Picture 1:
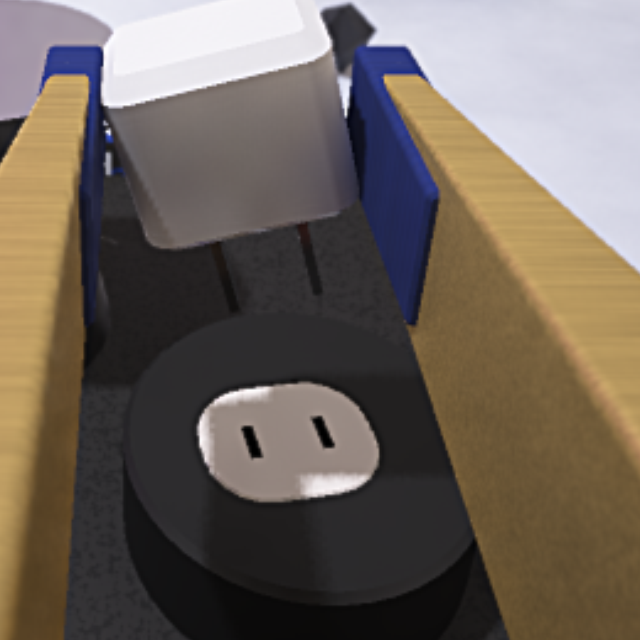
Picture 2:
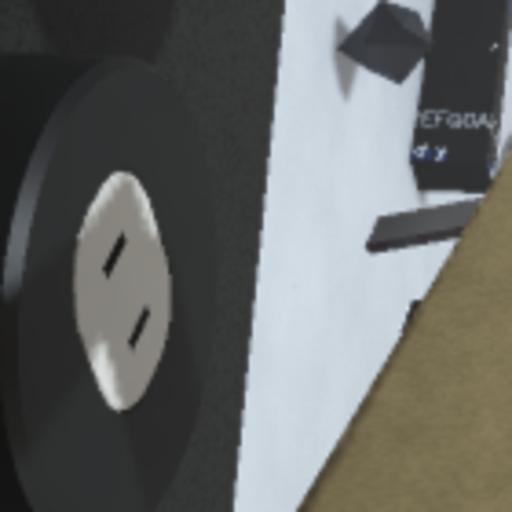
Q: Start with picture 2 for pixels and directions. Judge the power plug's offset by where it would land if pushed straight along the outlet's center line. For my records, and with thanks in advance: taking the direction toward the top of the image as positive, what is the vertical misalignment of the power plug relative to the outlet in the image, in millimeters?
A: +3 mm

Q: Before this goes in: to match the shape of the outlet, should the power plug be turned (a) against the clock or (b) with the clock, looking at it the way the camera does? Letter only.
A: a

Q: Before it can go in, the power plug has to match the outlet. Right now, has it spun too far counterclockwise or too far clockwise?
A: clockwise

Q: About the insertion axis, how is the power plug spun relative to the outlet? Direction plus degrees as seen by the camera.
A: CW 10°

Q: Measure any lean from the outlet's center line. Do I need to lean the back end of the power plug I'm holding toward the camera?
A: No.

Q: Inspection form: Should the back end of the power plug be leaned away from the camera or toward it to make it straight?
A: The back end should be leaned 10° away from the camera.

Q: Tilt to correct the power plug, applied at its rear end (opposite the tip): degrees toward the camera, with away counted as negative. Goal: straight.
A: -10°

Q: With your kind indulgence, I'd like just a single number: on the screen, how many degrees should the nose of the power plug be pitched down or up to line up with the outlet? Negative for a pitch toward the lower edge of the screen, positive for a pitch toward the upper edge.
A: +12°

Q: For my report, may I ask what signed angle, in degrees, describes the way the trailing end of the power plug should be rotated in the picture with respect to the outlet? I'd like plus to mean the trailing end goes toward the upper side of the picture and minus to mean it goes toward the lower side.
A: -12°

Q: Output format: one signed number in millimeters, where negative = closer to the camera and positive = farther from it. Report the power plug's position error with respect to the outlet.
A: -4

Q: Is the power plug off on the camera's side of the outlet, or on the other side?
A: the camera's side
